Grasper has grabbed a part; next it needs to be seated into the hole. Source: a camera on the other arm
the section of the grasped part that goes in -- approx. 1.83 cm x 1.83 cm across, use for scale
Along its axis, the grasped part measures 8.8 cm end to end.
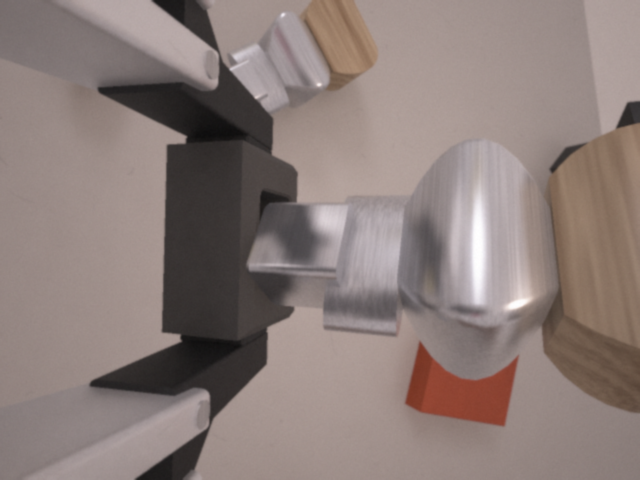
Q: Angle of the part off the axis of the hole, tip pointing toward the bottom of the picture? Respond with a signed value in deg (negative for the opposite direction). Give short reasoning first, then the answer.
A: Tip at (270, 254)
50 mm back along its center line: (508, 264)
If it were straight, that would be at (507, 263)
The difference has a component of 0.4 px toward the bottom of the picture
At about 5.2 px/mm, that's 0.4 / 5.2 = 0.1 mm
Its back end leans asin(0.1 / 50) = 0° that way
Answer: 0
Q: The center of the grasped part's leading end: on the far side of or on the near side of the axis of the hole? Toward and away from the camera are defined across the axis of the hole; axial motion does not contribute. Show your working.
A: Tip at (270, 254), hole at (277, 233)
Gap along the axis ≈ 0.4 mm
Pushed straight in, it lands at (268, 254)
Its miss has a component of 7.8 px to the near side
Scale that way ≈ 1.73 px/mm
Offset = 7.8 / 1.73 = 4.5 mm
Answer: near side
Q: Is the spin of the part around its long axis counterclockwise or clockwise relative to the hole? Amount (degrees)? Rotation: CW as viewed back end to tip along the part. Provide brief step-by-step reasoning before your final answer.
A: Across its tip, its midline runs from (260, 288) to (279, 223)
Matched to the hole, that would run from (269, 292) to (271, 217)
So it's rolled about 32° clockwise
Answer: clockwise, 32 deg
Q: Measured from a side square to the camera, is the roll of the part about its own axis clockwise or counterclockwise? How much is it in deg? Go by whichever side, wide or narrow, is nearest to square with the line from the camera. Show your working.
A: Across its tip, its midline runs from (260, 288) to (279, 223)
Square to the camera, that would run from (268, 292) to (272, 217)
So it's rolled about 30° clockwise
Answer: clockwise, 30 deg
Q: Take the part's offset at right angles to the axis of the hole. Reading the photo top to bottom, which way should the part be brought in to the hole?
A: Toward the top
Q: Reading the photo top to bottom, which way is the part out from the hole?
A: Toward the bottom
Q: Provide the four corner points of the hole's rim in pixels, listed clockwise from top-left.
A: (261, 189), (292, 198), (290, 270), (259, 275)
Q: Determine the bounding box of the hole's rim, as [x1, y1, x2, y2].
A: [259, 189, 292, 275]
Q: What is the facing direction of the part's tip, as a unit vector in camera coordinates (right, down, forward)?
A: [-0.95, -0.02, 0.32]
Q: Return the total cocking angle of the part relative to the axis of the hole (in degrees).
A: 1 deg
